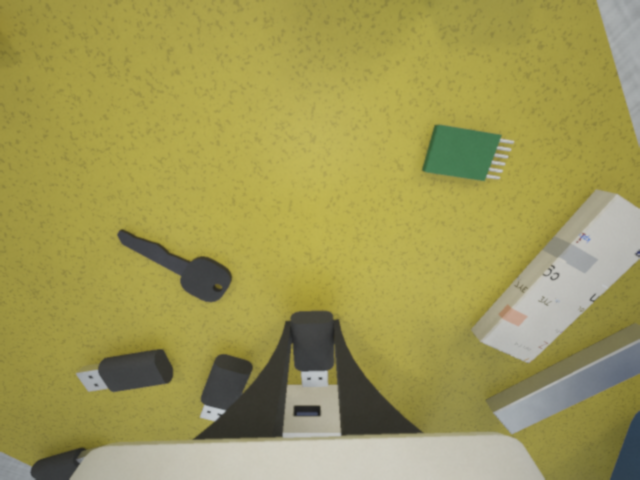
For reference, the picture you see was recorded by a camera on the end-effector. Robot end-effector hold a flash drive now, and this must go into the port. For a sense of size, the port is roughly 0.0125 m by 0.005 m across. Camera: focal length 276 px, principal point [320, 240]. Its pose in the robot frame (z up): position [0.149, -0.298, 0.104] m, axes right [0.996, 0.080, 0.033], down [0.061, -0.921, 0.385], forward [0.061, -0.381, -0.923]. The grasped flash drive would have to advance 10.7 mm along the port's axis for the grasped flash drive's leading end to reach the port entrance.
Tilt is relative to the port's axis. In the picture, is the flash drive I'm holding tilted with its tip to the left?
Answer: No

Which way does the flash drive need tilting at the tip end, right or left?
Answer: Left

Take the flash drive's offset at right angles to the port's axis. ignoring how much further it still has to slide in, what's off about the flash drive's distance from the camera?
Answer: it's too far

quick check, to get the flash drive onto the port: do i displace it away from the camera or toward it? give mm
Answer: toward the camera, 6 mm

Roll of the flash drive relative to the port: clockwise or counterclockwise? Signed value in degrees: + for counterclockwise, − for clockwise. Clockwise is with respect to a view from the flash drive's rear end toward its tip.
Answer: -1

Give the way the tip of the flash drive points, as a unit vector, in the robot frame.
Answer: [0.11, -0.99, 0.00]

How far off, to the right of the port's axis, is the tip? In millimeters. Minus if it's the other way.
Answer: 3

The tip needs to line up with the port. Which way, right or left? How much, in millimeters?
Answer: Left, 3 mm

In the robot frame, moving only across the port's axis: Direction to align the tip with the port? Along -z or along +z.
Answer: +z

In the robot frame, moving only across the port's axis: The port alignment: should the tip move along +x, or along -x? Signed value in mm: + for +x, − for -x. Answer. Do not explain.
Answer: -3

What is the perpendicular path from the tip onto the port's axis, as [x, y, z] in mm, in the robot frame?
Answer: [-3.4, -0.1, 6.2]

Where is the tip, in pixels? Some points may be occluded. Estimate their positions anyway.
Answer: [315, 383]

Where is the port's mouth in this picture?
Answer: [307, 410]

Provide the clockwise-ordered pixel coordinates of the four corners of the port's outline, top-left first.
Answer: [294, 405], [320, 405], [320, 416], [293, 416]

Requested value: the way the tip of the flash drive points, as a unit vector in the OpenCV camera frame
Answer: [0.03, 0.92, 0.39]

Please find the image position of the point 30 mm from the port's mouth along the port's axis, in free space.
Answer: [309, 363]

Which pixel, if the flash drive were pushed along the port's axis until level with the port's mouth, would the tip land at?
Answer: [314, 398]

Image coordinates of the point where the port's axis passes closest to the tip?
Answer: [307, 394]
